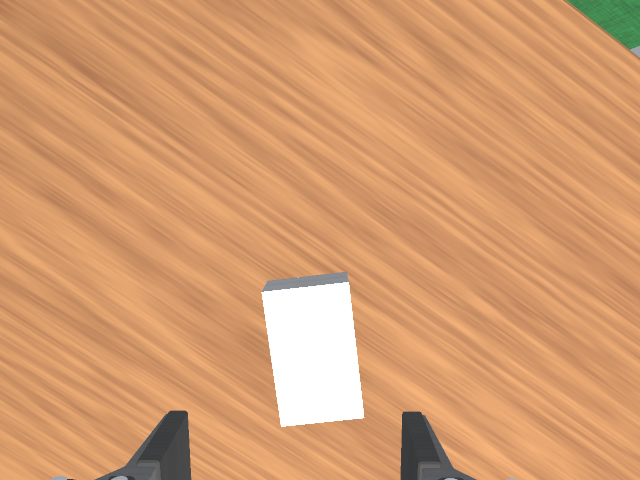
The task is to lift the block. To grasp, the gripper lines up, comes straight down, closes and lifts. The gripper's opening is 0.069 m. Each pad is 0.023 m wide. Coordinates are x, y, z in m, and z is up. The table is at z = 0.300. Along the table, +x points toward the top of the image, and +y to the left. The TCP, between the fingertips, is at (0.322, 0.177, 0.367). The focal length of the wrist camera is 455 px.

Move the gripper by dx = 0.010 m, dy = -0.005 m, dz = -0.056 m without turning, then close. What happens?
It's held firmly, and lifts cleanly.
